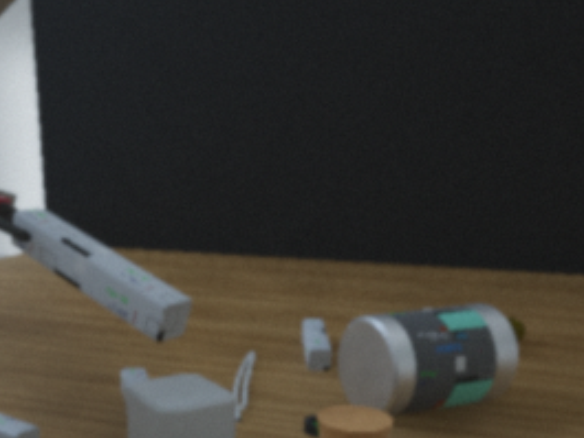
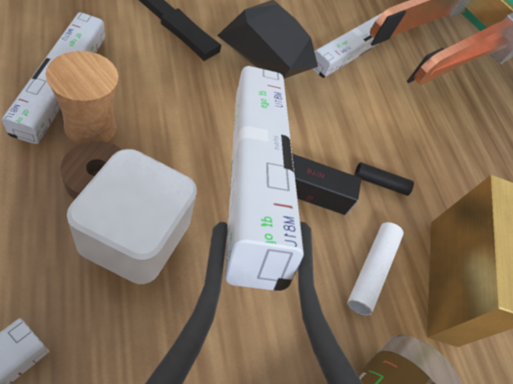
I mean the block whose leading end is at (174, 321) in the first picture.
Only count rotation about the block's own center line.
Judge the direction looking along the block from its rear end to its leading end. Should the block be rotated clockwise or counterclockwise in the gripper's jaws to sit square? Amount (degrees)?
counterclockwise, 15.7 degrees
